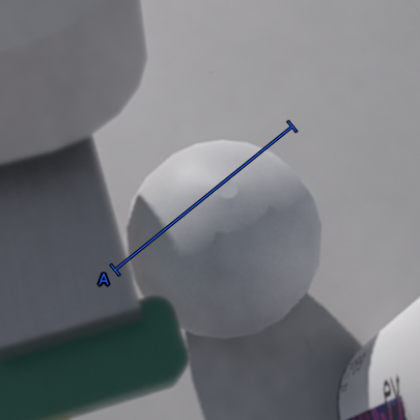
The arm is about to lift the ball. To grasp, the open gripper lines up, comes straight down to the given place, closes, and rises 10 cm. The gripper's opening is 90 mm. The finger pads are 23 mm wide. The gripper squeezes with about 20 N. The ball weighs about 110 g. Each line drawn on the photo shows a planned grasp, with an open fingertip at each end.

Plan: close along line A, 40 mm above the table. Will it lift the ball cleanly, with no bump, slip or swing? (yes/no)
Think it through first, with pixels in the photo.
Open fingertips: (115, 269) and (292, 126)
Way in: clear.
The fingers overlap it by 30 mm from their tips.
Width at the pads: 68 mm
Once gripped, the pads press on it about 15° from head-on.
Weight: about 110 g
Center of mass: (222, 240), 15 mm horizontally from the middle of where it's gripped
The pads can hold that.
Answer: yes
